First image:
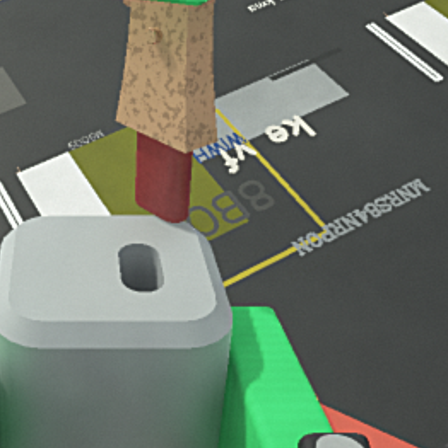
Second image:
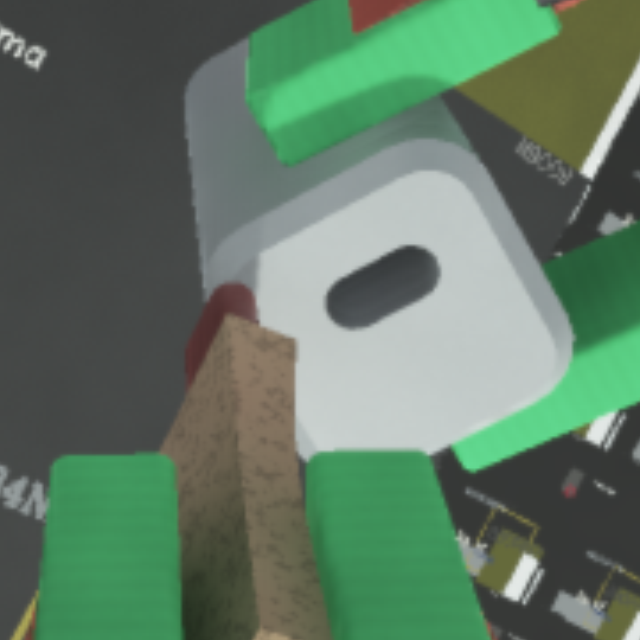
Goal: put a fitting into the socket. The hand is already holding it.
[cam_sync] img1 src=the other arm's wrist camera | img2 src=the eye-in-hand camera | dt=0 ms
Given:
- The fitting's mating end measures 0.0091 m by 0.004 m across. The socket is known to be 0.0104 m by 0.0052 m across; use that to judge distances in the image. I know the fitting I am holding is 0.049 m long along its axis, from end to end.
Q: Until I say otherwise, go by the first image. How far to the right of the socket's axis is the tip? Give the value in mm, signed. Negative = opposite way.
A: 2.2
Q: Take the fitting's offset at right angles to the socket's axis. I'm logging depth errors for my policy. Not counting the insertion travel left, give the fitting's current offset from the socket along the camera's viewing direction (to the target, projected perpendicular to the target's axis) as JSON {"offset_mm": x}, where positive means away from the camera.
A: {"offset_mm": 14.0}
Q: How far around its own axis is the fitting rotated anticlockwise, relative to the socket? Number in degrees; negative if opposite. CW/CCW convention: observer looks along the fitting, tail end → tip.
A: 36
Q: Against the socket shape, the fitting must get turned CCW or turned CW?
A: CW
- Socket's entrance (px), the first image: (140, 266)
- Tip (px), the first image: (161, 209)
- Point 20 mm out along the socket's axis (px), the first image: (148, 118)
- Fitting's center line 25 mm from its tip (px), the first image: (169, 36)
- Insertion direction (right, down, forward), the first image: [0.00, 0.91, 0.42]
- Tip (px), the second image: (219, 325)
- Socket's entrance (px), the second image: (382, 288)
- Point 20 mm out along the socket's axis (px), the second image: (426, 406)
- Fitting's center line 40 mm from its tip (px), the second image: (248, 633)
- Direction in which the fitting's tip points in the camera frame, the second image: [0.01, -0.35, 0.94]
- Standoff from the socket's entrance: 0.2 mm
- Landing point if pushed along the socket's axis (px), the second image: (219, 324)
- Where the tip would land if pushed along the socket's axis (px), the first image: (161, 210)
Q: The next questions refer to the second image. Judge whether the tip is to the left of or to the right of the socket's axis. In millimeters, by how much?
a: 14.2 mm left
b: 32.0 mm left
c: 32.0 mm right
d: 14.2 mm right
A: a
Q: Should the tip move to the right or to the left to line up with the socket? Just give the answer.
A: Right
